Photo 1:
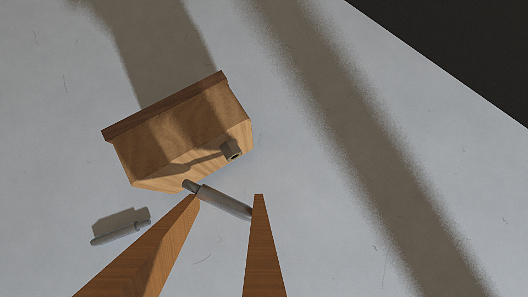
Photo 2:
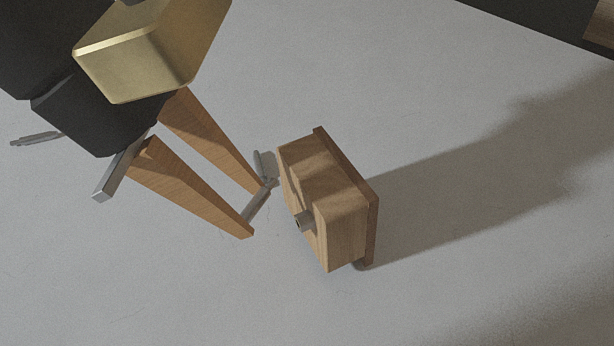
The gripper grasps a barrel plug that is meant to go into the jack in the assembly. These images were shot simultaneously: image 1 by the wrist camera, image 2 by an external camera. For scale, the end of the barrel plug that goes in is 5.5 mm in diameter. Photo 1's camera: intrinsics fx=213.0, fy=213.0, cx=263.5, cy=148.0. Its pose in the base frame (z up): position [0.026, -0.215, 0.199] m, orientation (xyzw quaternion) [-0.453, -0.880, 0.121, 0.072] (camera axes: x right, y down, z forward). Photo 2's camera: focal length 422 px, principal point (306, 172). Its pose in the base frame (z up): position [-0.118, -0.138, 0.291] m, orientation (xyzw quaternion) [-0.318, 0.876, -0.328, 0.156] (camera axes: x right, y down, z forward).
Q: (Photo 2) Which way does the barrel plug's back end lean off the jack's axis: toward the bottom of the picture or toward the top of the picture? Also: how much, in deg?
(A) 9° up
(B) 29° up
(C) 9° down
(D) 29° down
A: D

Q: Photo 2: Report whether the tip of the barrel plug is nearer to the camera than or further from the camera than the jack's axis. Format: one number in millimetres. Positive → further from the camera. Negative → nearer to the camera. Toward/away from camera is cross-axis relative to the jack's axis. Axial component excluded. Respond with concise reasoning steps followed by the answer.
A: Photo 2: tip at (274, 179), jack at (297, 223)
Photo 1: tip at (183, 182), jack at (234, 156)
Let g be the gap along the axis, d the offset away from photo 2's camera, and s the offset downward in photo 2
s ≈ -34.2 mm
In photo 2 it looks 2.9 mm out along the axis: 0.98 g + 0.19 d + 0.01 s = 2.9
In photo 1 it looks -33.5 mm across the axis (right is positive): -0.64 d + 0.77 s = -33.5
Solving: g = 1.1 mm, d = 11.2 mm
Answer: 11.2

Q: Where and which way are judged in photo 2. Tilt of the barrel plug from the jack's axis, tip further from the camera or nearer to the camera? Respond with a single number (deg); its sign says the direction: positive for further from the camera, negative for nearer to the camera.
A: 18

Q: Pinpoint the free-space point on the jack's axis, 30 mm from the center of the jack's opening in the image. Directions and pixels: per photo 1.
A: (258, 195)

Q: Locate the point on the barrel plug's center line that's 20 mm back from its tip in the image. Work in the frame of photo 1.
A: (213, 197)

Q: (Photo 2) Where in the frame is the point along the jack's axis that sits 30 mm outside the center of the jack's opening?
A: (256, 241)

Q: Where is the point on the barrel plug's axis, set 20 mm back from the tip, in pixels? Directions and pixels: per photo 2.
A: (258, 200)

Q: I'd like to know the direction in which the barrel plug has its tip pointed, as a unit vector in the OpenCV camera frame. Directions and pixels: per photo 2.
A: [0.51, -0.70, 0.50]

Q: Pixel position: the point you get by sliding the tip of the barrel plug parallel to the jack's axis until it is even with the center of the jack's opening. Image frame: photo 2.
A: (276, 178)

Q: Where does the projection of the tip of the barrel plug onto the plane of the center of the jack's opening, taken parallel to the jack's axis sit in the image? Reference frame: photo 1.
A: (182, 180)

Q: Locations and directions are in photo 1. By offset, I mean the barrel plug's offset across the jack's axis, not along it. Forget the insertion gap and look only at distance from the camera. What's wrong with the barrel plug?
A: Too close to the camera.

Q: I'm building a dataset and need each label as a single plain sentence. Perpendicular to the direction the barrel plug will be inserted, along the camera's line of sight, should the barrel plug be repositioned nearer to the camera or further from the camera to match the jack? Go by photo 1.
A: It should be repositioned further from the camera.

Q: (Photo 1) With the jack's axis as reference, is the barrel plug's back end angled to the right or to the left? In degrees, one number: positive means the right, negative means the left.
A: 33
